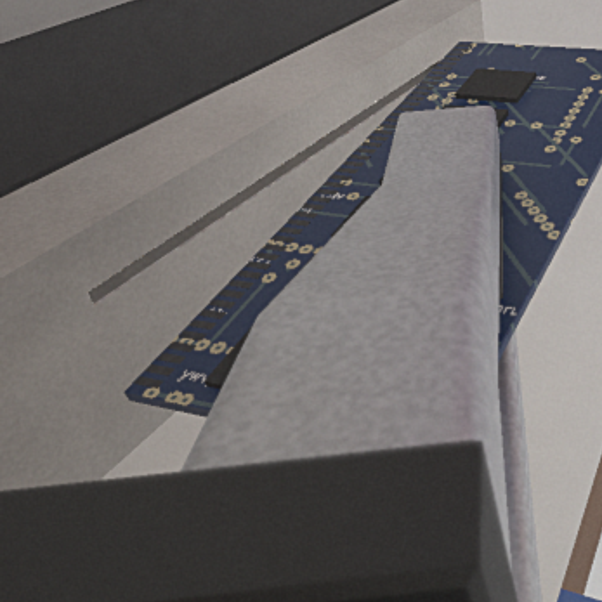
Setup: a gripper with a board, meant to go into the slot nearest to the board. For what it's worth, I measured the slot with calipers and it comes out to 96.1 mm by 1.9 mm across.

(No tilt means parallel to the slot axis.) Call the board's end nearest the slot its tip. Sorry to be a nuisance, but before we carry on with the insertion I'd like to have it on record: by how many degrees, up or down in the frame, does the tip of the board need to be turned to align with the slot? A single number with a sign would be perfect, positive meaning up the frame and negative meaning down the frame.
+2°
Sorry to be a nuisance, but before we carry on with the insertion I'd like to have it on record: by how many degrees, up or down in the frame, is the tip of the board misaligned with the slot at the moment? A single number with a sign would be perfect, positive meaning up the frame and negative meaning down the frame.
-2°
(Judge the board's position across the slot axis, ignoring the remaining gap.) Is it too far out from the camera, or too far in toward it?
Too far in toward the camera, 11 mm.
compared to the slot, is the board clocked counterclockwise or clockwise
counterclockwise
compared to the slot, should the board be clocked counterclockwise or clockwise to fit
clockwise
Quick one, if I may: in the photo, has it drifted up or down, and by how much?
Down, 3 mm
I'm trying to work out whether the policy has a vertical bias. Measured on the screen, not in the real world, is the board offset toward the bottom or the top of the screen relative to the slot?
Bottom
